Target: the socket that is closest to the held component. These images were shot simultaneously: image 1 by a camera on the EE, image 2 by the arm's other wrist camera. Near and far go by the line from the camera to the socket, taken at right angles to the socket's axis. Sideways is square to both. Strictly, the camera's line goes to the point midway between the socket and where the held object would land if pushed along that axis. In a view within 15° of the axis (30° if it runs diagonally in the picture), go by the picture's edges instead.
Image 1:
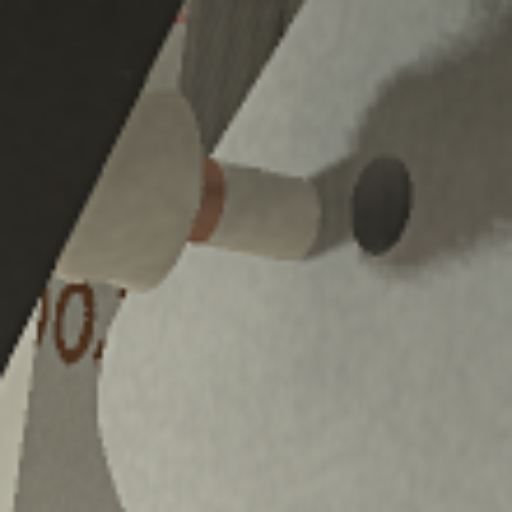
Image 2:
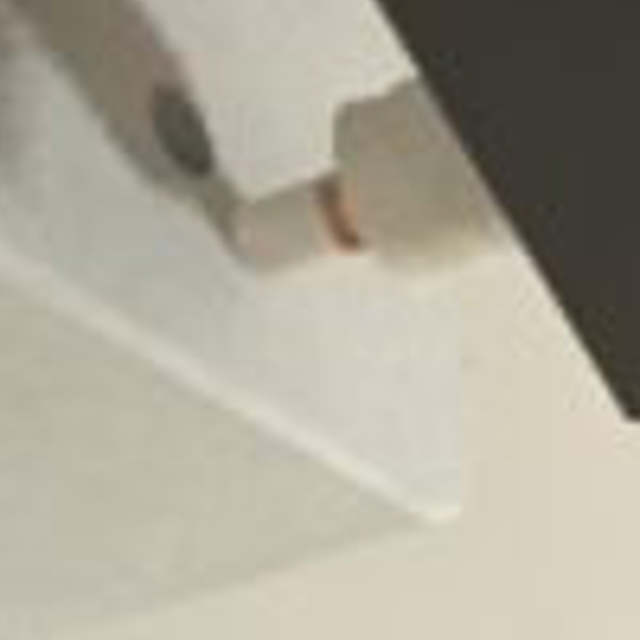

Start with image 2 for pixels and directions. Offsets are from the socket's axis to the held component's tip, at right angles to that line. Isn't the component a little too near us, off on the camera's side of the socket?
No

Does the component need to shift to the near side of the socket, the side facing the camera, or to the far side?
near

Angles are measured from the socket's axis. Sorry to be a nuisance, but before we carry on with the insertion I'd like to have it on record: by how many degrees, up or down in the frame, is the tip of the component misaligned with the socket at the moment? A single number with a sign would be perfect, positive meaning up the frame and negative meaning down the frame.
+2°

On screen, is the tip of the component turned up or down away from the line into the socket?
up

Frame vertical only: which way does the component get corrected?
Toward the top
